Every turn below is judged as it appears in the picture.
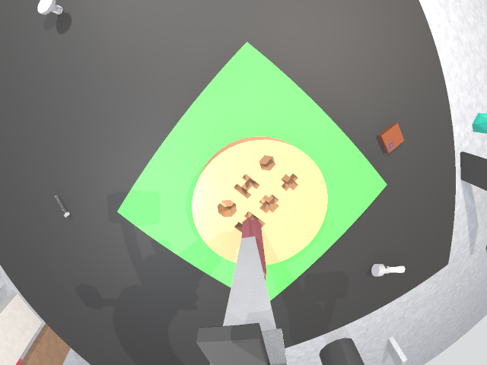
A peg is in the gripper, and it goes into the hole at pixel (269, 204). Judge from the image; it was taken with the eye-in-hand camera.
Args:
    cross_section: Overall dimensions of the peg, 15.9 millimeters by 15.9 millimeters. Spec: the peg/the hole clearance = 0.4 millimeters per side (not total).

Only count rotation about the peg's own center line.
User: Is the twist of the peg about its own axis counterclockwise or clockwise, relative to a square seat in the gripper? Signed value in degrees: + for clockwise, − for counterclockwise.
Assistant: -32

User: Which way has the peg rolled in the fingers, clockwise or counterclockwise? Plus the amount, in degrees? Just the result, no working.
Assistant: counterclockwise, 32°
